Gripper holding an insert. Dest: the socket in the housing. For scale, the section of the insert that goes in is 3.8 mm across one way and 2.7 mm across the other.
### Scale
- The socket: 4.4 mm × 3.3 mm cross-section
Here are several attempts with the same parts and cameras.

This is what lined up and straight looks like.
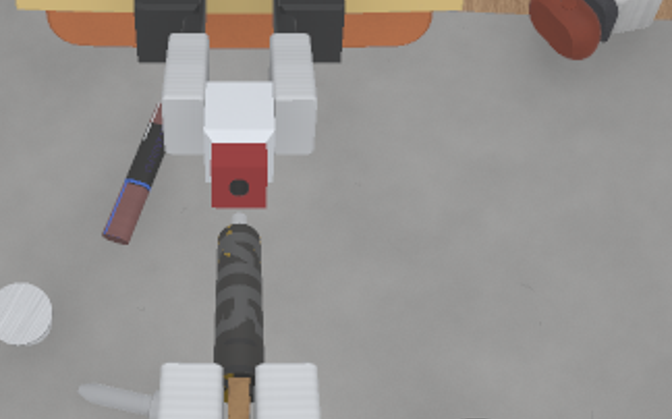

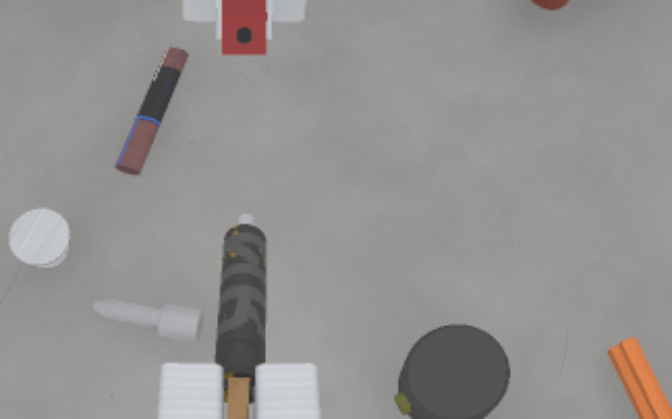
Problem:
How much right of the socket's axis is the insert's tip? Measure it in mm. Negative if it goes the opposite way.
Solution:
0
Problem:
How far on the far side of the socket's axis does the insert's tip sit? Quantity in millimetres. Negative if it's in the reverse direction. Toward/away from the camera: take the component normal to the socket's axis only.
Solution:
2
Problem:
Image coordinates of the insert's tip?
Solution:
(246, 220)
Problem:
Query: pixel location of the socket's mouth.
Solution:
(244, 35)
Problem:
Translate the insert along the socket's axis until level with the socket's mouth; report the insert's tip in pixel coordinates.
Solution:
(244, 41)
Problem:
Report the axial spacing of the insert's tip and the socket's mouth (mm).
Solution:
53 mm
